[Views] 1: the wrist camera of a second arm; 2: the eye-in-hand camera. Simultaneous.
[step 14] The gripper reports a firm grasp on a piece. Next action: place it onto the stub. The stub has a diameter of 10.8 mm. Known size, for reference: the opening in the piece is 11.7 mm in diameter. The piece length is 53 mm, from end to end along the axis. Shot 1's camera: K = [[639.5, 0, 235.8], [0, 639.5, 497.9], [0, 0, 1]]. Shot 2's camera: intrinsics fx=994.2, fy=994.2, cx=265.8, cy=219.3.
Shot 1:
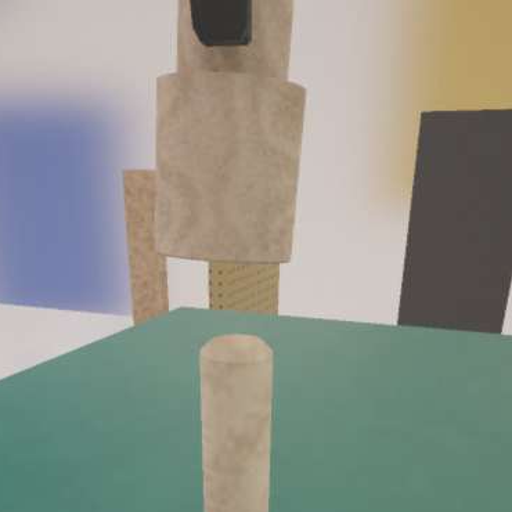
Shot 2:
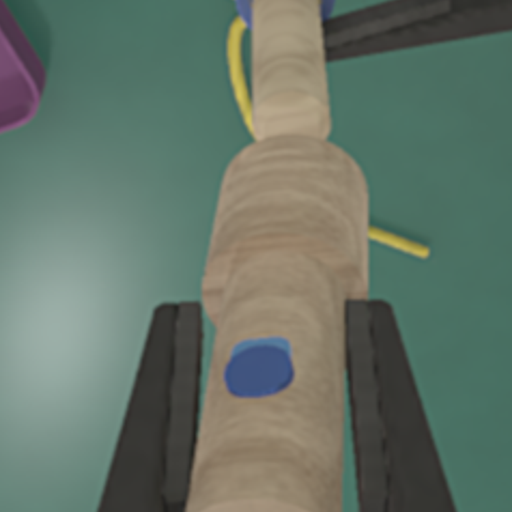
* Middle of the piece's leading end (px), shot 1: (223, 257)
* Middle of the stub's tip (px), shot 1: (236, 341)
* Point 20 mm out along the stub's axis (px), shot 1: (236, 190)
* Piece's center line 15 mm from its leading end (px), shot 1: (229, 133)
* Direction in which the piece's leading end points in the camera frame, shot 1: [-0.06, 0.91, 0.42]
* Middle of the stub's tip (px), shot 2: (291, 131)
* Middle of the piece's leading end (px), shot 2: (294, 194)
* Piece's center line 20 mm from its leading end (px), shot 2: (284, 297)
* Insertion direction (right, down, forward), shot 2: [-0.01, -0.64, 0.77]
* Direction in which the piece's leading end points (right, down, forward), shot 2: [0.08, -0.60, 0.79]
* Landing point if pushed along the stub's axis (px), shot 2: (292, 142)
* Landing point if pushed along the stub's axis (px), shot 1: (224, 340)

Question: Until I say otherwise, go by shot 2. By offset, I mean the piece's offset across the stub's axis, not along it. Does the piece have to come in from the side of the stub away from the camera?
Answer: Yes

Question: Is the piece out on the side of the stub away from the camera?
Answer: Yes

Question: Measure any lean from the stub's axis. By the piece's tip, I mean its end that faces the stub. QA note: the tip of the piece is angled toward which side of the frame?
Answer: Right

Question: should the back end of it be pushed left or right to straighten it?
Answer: right

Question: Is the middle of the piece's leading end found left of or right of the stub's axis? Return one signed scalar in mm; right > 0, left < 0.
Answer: 0

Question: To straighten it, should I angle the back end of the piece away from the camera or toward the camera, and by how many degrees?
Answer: Away from the camera, 3 degrees

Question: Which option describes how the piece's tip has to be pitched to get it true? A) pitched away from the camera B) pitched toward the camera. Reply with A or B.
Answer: B

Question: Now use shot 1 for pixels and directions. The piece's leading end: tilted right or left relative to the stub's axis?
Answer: Left

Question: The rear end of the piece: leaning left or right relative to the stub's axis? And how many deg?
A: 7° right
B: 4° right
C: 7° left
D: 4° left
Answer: B
